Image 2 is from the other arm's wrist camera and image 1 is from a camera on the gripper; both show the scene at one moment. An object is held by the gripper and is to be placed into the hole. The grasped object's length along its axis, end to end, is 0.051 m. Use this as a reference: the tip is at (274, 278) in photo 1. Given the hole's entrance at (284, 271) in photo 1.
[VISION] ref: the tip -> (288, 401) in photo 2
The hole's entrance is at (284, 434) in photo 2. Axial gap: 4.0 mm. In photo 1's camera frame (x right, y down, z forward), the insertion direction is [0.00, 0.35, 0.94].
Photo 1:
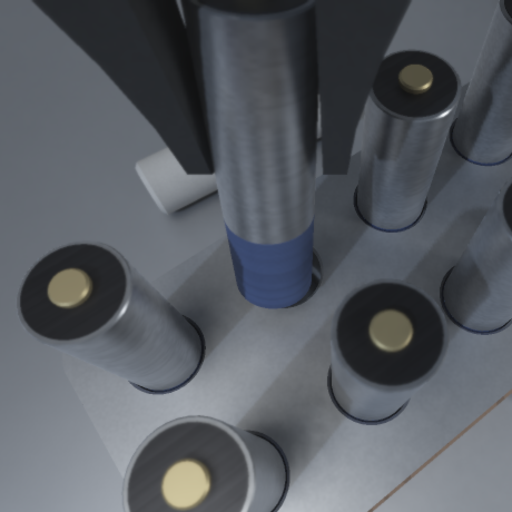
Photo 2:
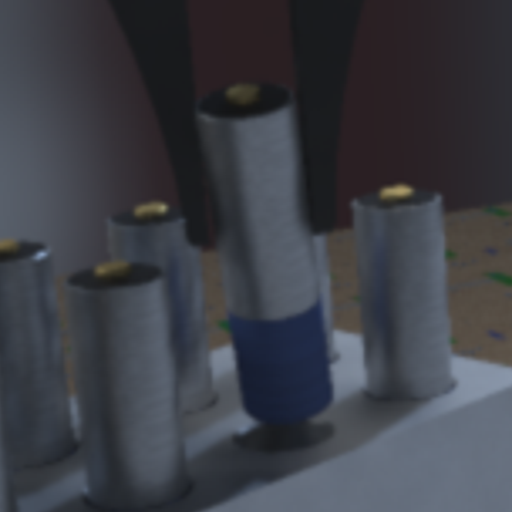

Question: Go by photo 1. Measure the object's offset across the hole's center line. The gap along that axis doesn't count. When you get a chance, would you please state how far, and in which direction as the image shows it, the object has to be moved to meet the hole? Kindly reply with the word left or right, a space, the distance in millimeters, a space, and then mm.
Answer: right 2.2 mm
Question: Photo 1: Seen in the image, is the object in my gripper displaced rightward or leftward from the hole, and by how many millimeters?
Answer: Leftward, 2.2 mm
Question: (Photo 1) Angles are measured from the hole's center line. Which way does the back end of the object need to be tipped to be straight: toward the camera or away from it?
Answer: The back end needs to be tipped toward the camera.
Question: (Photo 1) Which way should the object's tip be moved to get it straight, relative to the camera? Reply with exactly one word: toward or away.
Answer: away
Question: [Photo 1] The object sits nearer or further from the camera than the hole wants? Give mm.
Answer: Nearer, 2.8 mm.
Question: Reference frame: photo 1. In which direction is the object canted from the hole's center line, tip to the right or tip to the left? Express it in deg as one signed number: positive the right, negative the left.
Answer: -7
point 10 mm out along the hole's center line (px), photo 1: (278, 248)
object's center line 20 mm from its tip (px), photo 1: (268, 202)
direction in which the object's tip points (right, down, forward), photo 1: [-0.06, 0.55, 0.83]
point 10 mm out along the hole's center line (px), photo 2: (278, 371)
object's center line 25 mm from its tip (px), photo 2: (267, 257)
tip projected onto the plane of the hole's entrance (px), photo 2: (290, 426)
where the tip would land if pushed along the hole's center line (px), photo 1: (276, 286)
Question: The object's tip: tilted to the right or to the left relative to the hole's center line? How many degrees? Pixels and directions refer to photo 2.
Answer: 3° right
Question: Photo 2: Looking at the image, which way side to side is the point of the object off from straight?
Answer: Right
